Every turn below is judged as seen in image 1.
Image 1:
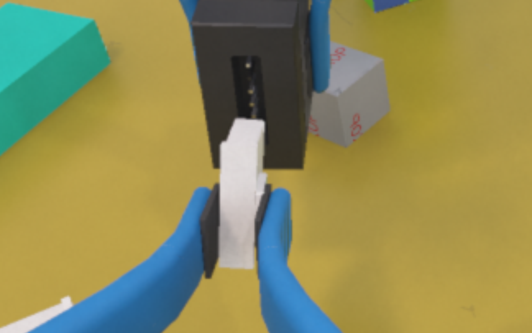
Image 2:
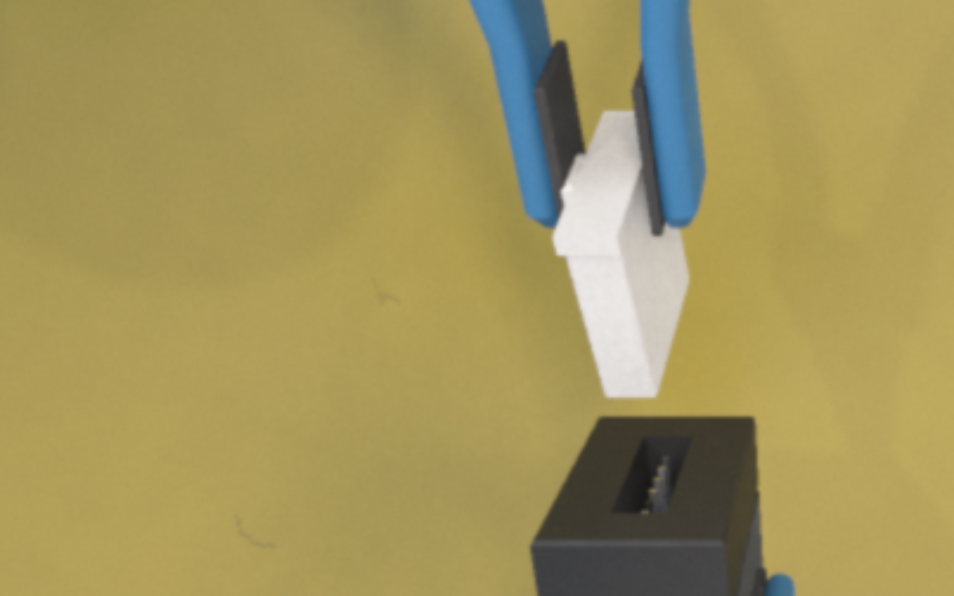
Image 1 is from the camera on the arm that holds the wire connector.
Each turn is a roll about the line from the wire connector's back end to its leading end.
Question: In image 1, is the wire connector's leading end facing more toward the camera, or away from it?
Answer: Away
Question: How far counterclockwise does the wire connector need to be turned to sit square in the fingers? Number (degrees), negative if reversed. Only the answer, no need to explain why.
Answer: 4
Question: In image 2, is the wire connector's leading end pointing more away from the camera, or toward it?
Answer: Away
